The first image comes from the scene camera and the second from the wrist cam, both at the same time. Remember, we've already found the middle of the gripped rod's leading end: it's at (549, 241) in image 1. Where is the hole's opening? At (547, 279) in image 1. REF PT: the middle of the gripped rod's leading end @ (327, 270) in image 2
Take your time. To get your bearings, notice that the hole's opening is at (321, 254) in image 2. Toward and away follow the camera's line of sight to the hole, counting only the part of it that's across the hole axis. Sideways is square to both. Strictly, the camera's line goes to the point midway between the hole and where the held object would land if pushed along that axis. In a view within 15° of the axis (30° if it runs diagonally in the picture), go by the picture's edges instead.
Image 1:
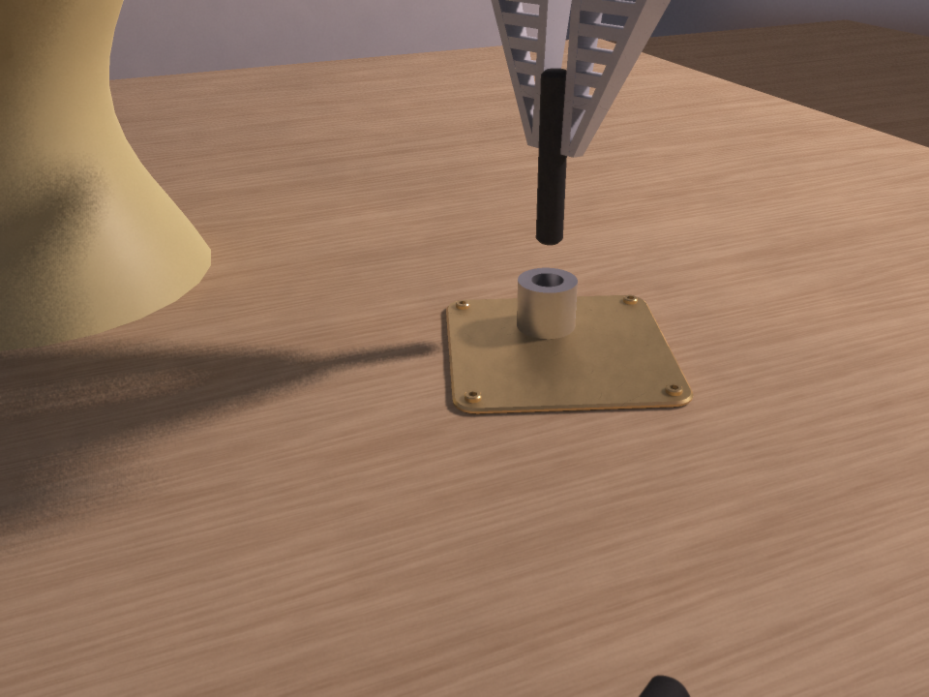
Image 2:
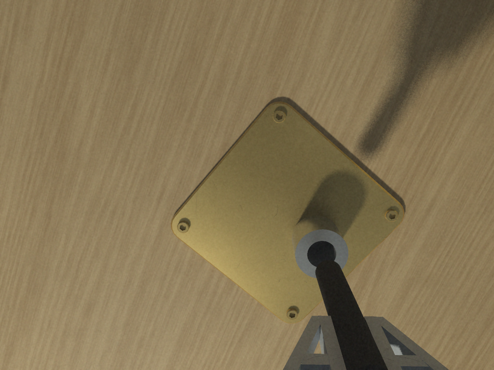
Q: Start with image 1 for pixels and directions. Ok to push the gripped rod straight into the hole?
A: Yes. It's lined up and straight, so guide it straight in.
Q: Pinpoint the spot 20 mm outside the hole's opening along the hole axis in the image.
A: (550, 217)
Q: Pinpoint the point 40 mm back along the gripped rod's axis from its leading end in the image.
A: (554, 105)
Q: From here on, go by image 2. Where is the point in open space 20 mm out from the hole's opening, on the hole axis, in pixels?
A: (332, 281)
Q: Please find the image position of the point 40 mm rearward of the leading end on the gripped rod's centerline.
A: (359, 354)
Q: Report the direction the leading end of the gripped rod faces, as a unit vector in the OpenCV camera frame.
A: [0.03, -0.23, 0.97]
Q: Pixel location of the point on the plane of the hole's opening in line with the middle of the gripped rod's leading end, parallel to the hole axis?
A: (321, 254)
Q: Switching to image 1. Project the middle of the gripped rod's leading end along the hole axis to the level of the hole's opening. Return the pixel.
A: (547, 279)
